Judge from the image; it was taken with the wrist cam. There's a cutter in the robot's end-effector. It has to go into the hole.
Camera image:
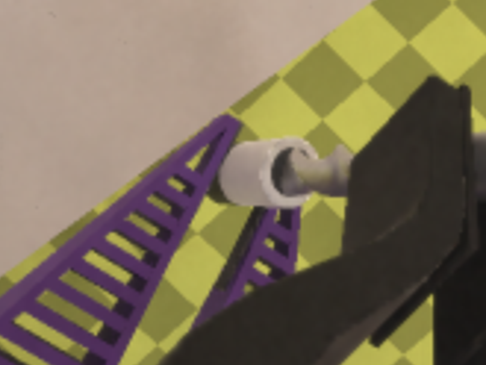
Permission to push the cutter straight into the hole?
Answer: Yes. It's lined up and straight, so push it straight in.
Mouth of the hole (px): (292, 171)
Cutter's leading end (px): (292, 171)
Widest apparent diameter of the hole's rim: 51 px
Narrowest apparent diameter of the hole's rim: 42 px
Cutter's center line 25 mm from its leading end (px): (355, 169)
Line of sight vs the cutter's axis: 21.3 deg
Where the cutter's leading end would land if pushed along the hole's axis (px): (292, 171)
